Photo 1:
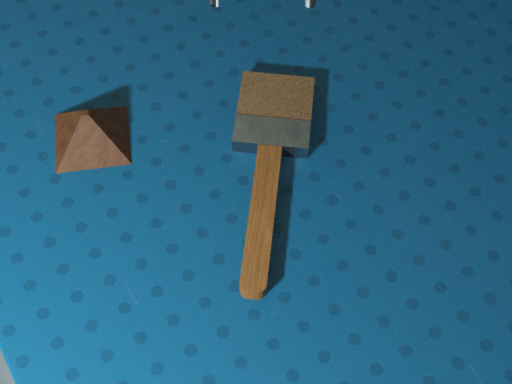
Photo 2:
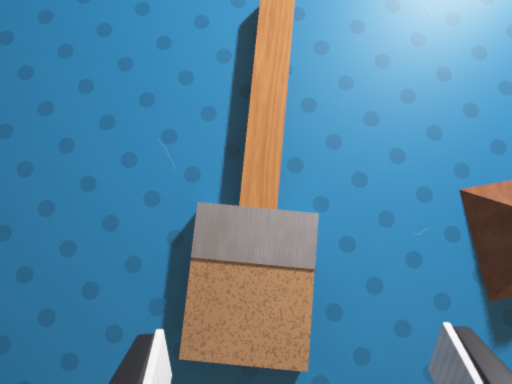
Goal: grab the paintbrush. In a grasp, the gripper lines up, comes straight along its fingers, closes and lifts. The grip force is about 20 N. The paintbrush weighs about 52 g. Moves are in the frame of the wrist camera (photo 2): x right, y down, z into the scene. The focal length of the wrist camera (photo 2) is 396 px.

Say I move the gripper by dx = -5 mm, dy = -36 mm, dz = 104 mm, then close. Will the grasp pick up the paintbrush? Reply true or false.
false
